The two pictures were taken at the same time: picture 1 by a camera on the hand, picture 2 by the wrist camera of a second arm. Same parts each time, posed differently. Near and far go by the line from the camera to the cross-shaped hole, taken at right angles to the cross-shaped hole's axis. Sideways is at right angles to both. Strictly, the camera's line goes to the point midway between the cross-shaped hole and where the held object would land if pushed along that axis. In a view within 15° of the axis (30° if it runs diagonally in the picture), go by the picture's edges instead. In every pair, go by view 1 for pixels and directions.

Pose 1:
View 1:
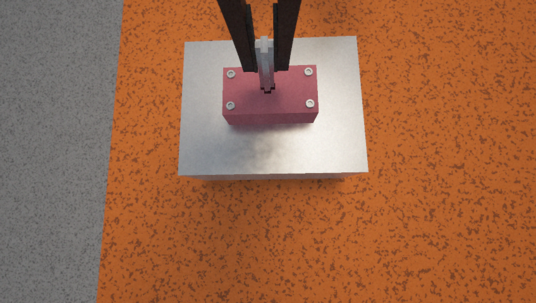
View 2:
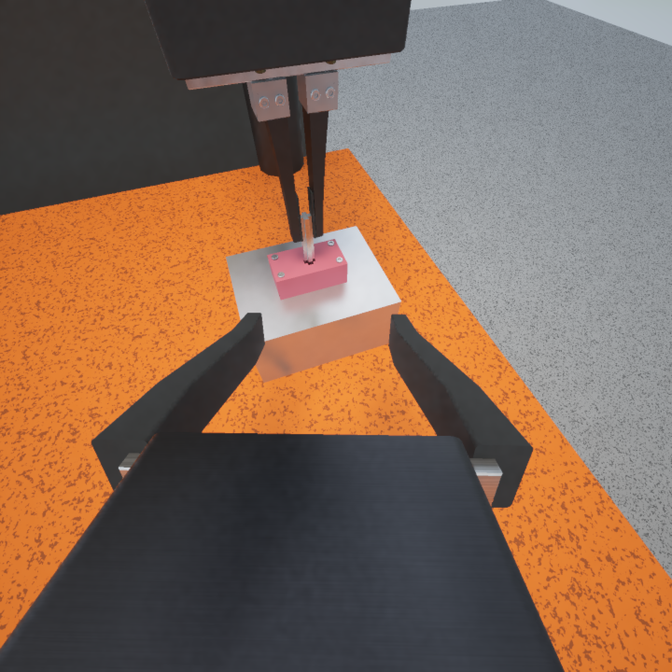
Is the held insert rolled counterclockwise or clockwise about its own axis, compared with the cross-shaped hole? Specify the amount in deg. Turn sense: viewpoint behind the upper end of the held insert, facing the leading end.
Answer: 0 deg

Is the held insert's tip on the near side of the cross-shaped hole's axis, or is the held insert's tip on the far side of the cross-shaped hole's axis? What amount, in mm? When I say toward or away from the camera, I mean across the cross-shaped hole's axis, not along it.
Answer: 0 mm
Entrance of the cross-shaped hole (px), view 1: (267, 86)
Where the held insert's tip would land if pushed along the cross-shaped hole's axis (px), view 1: (267, 86)

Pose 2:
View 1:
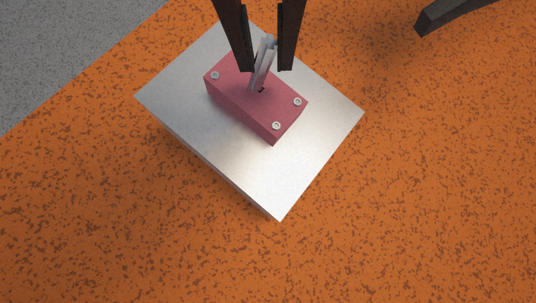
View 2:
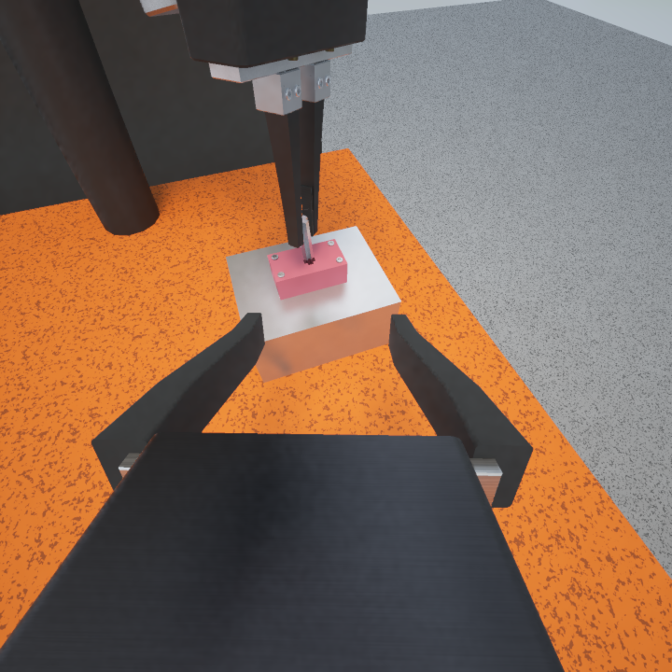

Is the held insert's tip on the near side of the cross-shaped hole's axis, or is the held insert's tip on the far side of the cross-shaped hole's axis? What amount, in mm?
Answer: Near side, 3 mm
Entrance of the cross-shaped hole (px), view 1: (256, 86)
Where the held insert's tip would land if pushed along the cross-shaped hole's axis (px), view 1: (253, 89)

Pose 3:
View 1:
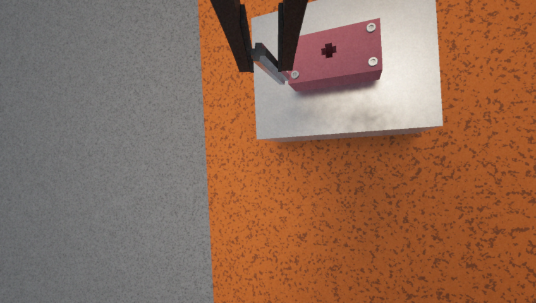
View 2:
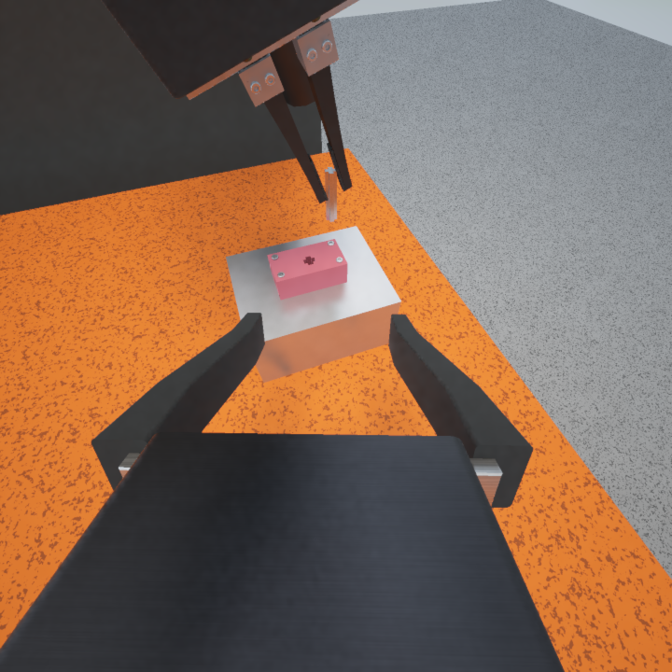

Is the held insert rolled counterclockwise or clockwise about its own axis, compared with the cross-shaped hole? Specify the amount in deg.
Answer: Clockwise, 12 deg

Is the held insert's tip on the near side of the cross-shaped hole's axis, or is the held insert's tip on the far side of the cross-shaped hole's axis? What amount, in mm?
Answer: Near side, 7 mm
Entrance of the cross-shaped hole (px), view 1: (328, 50)
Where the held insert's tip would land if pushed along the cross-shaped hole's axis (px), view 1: (291, 86)

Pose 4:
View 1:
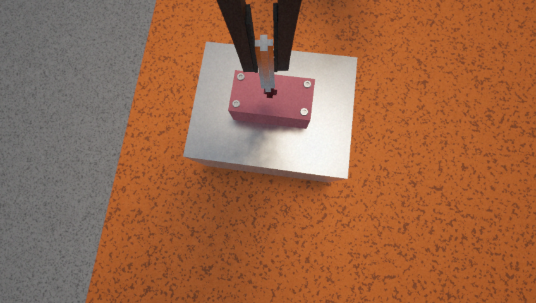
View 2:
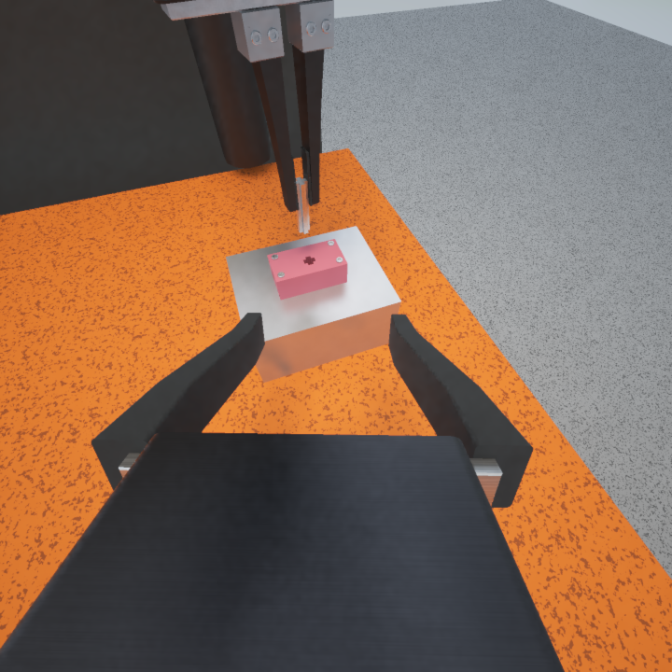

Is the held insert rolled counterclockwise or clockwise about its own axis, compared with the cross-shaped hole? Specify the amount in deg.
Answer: Counterclockwise, 9 deg

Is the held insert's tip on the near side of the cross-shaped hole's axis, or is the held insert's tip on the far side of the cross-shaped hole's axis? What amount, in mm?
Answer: Near side, 7 mm
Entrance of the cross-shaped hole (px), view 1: (270, 91)
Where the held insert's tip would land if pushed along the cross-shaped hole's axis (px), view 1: (269, 101)

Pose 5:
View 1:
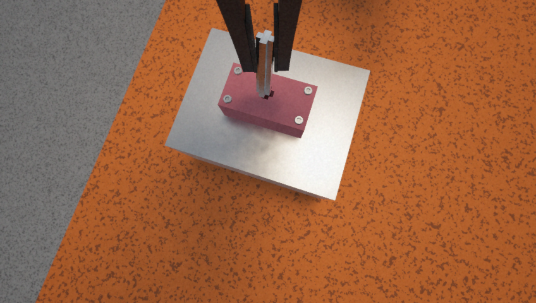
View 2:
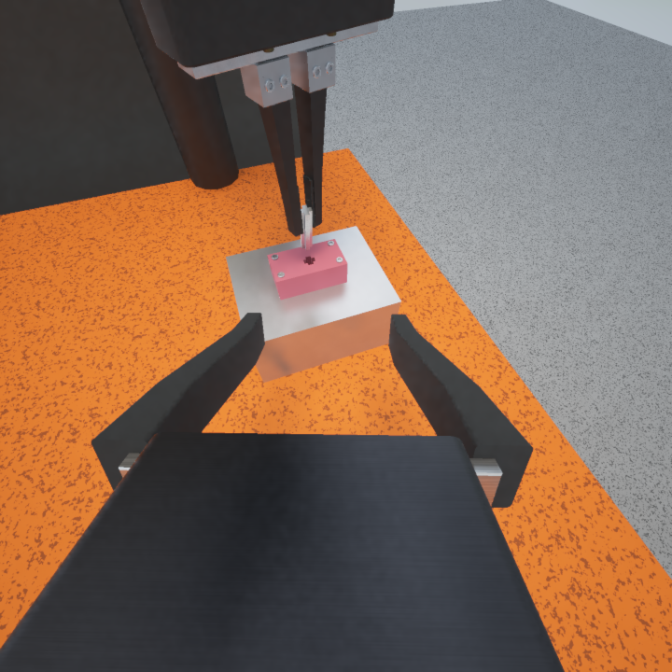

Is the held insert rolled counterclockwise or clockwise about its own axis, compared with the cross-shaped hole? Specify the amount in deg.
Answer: Clockwise, 1 deg

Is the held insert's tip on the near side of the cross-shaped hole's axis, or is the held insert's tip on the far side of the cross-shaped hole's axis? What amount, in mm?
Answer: Near side, 5 mm
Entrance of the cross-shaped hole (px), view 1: (266, 92)
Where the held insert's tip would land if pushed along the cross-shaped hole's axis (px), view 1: (264, 98)
